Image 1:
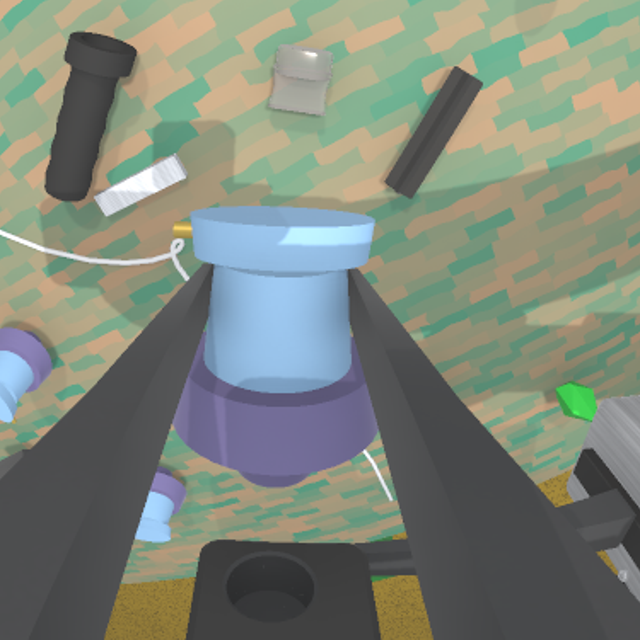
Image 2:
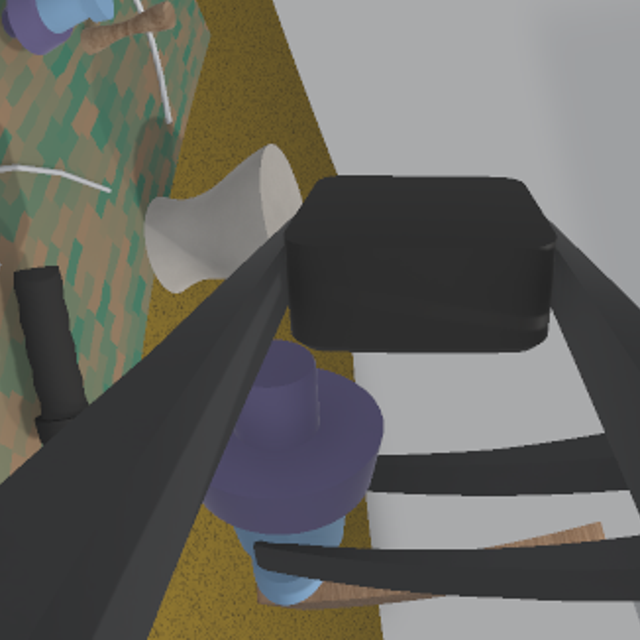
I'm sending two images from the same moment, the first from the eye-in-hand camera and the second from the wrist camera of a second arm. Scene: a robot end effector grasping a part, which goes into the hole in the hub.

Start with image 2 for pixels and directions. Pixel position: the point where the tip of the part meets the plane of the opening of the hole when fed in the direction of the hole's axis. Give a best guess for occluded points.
(261, 289)
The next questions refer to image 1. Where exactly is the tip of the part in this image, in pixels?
(274, 463)
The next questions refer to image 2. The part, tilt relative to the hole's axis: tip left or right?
right
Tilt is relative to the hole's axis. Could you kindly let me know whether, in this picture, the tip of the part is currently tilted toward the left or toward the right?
The tip is tilted toward the right.
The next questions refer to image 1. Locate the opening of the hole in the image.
(270, 584)
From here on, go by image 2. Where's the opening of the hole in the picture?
(390, 293)
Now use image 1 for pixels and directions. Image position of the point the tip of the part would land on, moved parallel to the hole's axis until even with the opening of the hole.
(272, 509)
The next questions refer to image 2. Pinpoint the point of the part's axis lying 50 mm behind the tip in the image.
(287, 512)
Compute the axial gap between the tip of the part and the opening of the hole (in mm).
18.1 mm
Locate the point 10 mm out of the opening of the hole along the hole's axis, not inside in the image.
(391, 335)
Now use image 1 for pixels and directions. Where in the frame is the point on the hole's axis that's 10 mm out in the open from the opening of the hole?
(271, 561)
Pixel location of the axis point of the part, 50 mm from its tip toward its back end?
(280, 287)
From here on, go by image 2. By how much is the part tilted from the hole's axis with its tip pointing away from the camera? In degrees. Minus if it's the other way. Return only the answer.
-1
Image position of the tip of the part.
(269, 362)
